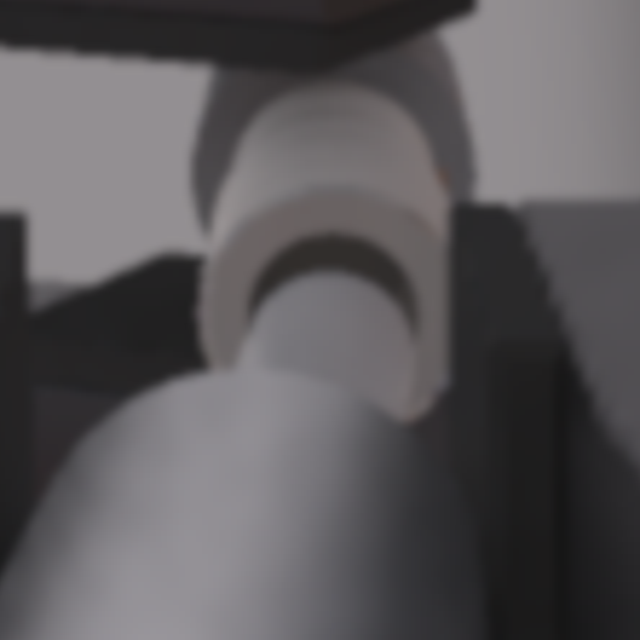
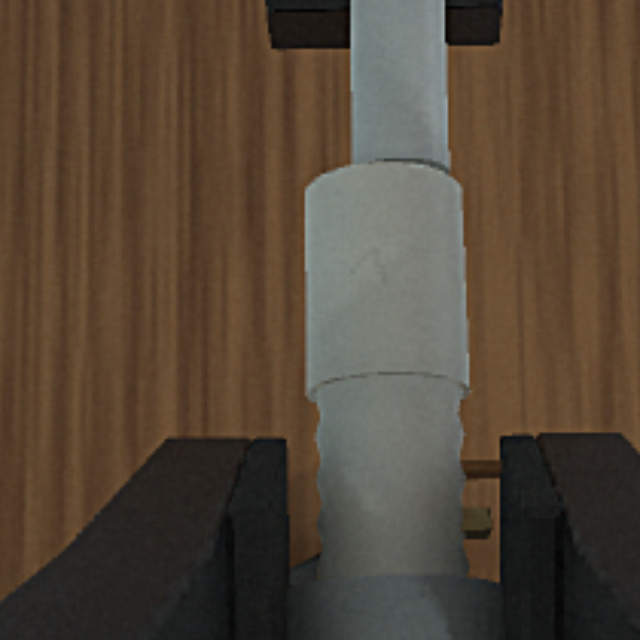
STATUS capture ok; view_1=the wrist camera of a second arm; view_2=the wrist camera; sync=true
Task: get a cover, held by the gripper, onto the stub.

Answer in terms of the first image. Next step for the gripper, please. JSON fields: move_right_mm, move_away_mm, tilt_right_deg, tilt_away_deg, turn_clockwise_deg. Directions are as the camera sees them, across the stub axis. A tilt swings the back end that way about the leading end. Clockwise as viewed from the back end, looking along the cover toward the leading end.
{"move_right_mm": 0.4, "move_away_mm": 1.2, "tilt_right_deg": 4, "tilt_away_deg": -2, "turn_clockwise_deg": 0}
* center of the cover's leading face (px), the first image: x=333, y=316
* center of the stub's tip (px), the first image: x=330, y=354
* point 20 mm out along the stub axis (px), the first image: x=366, y=238
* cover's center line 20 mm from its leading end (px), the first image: x=333, y=209
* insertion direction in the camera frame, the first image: [-0.13, 0.15, -0.98]
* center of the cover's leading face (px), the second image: x=383, y=190
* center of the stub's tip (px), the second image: x=400, y=173
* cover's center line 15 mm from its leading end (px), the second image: x=388, y=402
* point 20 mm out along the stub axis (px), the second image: x=407, y=463
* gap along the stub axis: 1.2 mm
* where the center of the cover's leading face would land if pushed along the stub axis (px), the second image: x=382, y=173
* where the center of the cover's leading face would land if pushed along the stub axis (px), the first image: x=330, y=324
